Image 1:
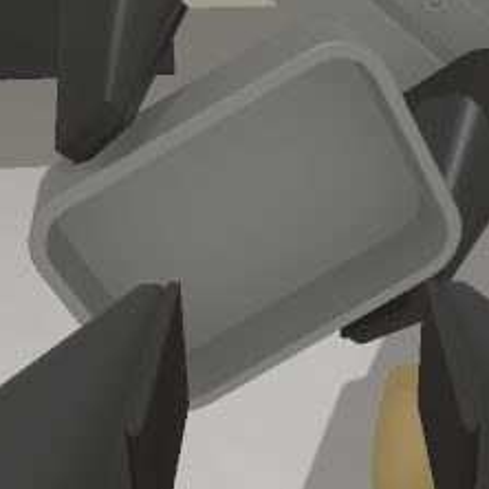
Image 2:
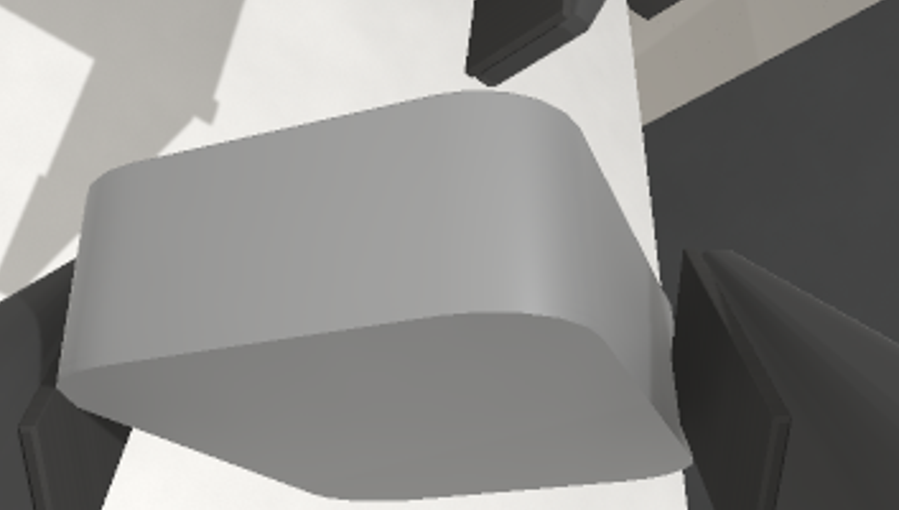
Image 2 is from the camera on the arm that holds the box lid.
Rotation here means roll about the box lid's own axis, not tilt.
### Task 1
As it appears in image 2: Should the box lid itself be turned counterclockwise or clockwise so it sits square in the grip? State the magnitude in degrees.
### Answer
22° clockwise
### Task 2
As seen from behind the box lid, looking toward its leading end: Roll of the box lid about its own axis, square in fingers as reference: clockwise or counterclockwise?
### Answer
Counterclockwise
